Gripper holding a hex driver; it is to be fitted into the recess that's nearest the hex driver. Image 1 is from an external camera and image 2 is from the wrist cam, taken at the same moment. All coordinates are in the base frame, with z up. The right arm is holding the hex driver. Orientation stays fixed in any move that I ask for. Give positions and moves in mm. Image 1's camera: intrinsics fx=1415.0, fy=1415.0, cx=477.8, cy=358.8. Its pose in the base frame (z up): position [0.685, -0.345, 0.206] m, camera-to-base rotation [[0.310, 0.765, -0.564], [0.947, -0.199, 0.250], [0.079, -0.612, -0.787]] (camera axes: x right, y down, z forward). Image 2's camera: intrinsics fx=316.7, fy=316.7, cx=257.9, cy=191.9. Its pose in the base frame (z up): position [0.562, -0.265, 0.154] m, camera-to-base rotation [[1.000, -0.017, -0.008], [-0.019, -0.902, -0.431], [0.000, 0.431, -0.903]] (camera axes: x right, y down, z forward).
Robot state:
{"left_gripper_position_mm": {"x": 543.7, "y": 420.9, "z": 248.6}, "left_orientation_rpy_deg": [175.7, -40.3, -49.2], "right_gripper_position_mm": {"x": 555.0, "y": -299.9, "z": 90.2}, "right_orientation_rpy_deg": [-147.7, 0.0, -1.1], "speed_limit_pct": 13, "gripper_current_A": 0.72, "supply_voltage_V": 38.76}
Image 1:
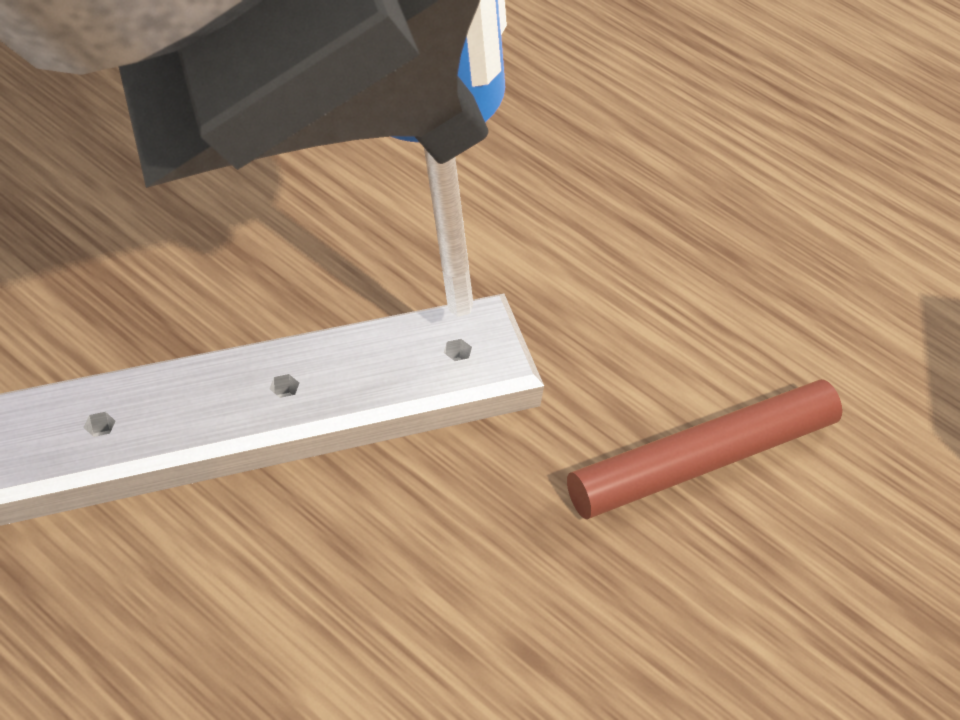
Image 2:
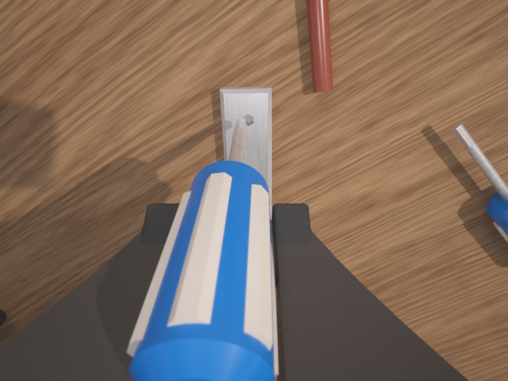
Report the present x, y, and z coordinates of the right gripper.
{"x": 555.0, "y": -299.9, "z": 90.2}

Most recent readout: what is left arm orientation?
[175.7, -40.3, -49.2]

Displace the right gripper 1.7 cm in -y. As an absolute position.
{"x": 555.0, "y": -316.9, "z": 90.2}
